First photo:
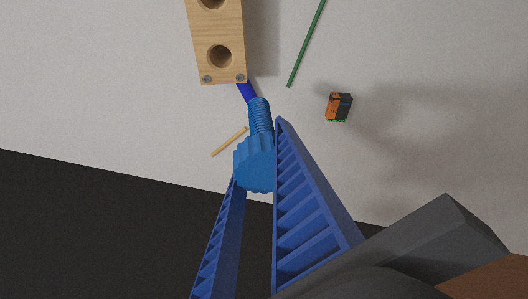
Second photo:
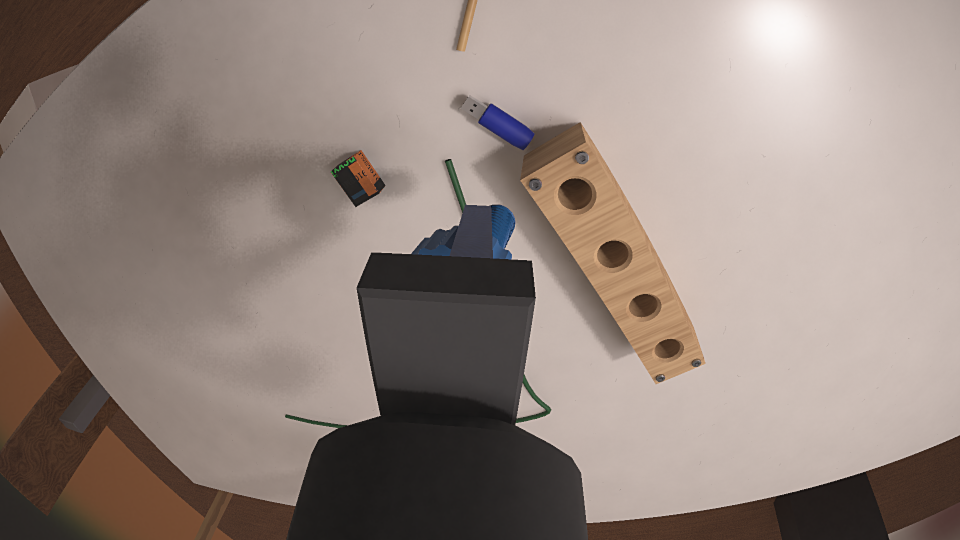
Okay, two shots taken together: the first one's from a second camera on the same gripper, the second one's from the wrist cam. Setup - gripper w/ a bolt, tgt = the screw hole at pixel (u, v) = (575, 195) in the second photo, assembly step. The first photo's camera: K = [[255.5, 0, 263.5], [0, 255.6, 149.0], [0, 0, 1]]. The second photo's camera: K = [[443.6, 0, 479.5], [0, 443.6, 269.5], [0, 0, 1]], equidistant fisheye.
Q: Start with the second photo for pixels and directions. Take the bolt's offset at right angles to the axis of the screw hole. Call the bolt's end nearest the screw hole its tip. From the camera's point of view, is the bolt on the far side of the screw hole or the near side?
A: The near side

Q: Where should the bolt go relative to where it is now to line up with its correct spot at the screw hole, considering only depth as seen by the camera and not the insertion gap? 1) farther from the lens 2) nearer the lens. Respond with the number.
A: 1

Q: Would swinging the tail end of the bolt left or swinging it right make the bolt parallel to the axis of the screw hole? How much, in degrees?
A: right, 7 deg
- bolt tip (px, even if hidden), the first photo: (258, 105)
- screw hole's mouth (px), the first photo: (220, 57)
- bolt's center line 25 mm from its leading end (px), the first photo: (261, 128)
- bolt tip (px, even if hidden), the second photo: (498, 220)
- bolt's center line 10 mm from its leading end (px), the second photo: (492, 230)
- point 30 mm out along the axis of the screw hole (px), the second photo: (578, 224)
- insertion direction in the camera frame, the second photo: [0.14, -0.56, 0.82]
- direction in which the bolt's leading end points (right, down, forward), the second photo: [0.26, -0.49, 0.83]
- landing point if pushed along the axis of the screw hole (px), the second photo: (505, 187)
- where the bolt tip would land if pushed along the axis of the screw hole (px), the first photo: (257, 83)

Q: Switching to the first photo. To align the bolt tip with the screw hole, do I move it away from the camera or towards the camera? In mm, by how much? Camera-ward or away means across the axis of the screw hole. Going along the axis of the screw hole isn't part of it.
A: towards, 17.1 mm

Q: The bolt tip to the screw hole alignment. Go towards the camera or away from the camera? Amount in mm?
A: towards, 17.1 mm
